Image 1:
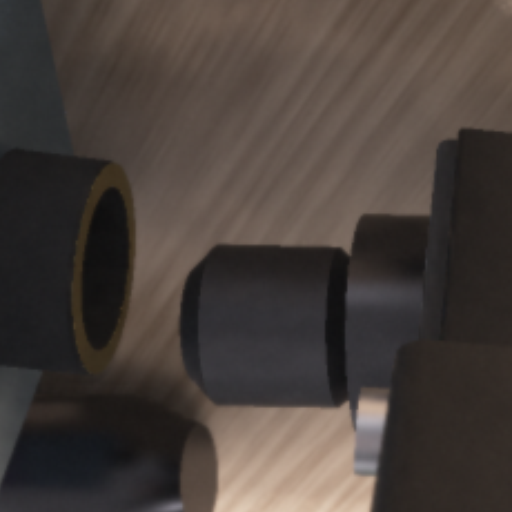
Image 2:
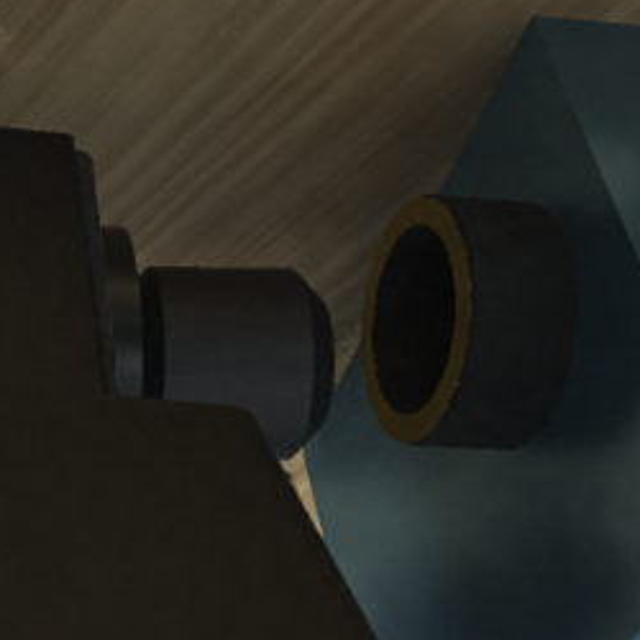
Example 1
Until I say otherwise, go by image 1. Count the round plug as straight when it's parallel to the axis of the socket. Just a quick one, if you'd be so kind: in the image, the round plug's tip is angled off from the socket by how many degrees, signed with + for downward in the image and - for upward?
+5.4°
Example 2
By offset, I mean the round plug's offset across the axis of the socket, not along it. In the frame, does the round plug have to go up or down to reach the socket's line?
It has to go up in the frame.
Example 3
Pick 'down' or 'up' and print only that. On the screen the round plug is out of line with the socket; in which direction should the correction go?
up
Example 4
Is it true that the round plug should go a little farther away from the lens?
Yes
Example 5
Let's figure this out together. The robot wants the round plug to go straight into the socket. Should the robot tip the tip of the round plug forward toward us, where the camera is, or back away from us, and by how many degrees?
Forward toward us, 3.6 degrees.
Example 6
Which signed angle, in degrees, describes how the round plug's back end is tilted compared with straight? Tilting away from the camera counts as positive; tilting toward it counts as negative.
-3.6°
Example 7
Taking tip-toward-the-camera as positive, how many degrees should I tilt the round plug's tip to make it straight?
3.6 degrees
